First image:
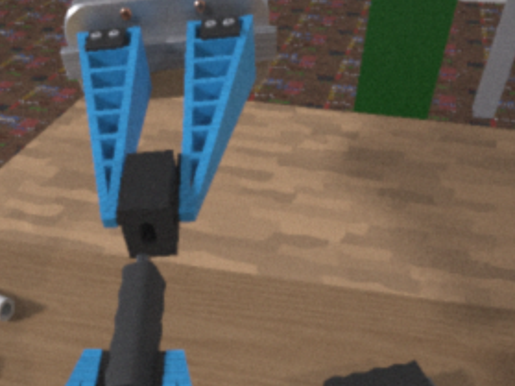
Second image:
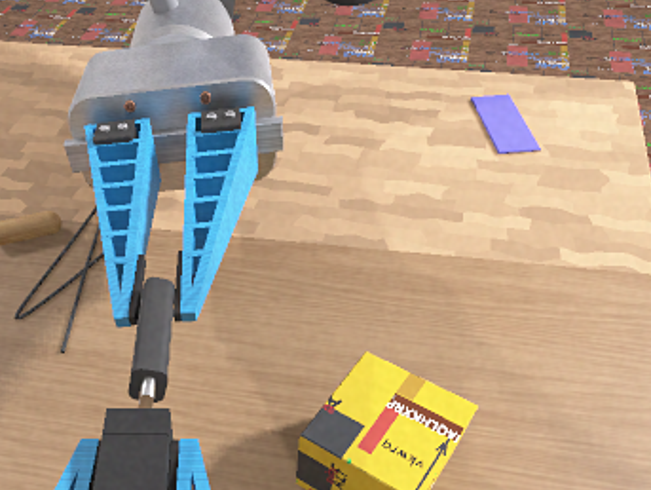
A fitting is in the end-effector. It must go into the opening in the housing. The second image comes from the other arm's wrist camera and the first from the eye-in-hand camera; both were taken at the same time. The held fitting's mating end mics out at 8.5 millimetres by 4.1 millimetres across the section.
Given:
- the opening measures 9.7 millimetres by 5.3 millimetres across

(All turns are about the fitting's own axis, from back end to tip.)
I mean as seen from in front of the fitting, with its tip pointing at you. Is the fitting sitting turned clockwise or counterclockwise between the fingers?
Clockwise

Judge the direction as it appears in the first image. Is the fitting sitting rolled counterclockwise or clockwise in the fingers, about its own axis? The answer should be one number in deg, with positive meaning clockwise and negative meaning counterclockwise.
-19.3
